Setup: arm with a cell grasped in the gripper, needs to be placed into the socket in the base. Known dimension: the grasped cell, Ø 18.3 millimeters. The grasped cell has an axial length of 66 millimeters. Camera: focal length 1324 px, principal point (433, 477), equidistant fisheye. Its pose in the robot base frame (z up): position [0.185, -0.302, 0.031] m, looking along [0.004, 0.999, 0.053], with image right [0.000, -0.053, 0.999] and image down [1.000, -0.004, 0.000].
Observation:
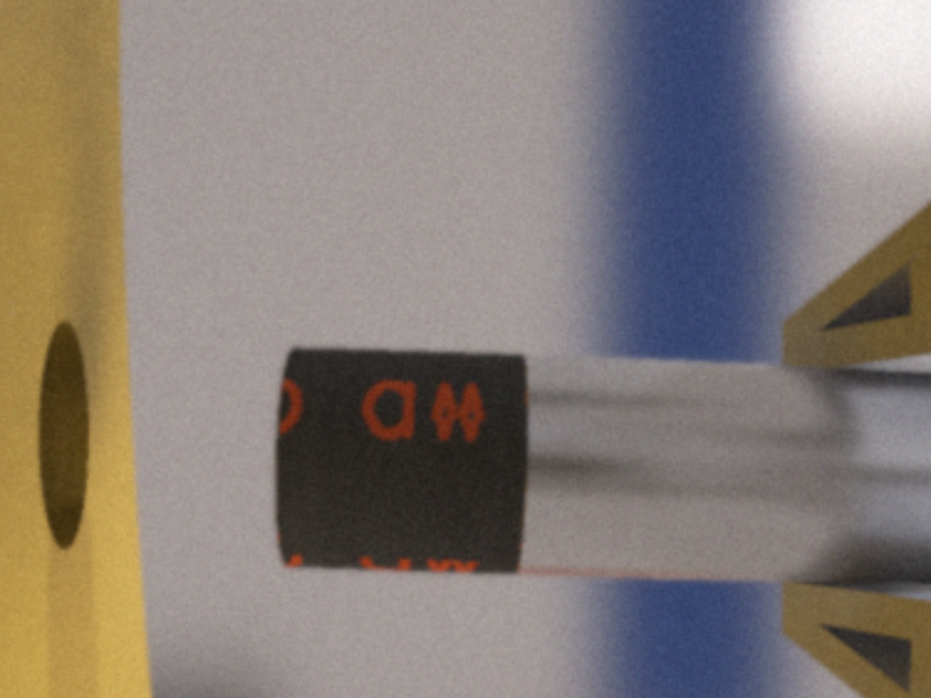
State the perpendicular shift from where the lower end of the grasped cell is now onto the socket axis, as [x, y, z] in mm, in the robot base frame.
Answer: [-1.8, -1.7, 0.0]
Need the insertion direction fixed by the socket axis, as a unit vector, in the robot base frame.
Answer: [0.00, 0.00, -1.00]
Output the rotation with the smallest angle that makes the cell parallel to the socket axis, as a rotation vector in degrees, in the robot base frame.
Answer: [-3, -2, 0]
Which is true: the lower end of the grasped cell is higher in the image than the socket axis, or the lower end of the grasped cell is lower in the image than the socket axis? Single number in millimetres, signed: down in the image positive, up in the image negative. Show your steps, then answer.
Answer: Tip at (286, 457), socket at (65, 435)
Gap along the axis ≈ 18.3 mm
Pushed straight in, it lands at (70, 457)
Its miss has a component of 21.9 px down in the image
Scale that way ≈ 12.0 px/mm
Offset = 21.9 / 12.0 = 1.8 mm
=> +1.8
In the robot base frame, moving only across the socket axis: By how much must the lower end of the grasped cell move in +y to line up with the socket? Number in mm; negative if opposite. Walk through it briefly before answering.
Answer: Move down in the image ≈ -1.8 mm, along [1.00, 0.02, 0.00]
Move away from the camera ≈ -1.7 mm, along [-0.02, 1.00, 0.00]
y: -1.8 × 0.02 + -1.7 × 1.0 = -1.7 mm
=> -1.7
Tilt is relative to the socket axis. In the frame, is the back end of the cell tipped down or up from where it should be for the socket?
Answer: down
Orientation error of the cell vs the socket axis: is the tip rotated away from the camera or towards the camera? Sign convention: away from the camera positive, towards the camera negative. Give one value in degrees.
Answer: +3
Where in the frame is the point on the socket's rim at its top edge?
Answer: (66, 320)
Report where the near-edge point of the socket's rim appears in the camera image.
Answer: (38, 434)
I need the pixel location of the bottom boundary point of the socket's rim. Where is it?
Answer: (66, 549)
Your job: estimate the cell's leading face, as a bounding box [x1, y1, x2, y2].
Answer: [272, 347, 297, 567]
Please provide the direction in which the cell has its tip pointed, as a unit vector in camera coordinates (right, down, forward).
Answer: [-1.00, -0.03, 0.00]
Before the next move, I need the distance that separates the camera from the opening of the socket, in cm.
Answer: 11.1 cm
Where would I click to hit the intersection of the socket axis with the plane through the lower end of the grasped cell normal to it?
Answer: (285, 434)
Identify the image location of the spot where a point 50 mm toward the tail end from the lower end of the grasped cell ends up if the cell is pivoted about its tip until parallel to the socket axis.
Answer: (863, 458)
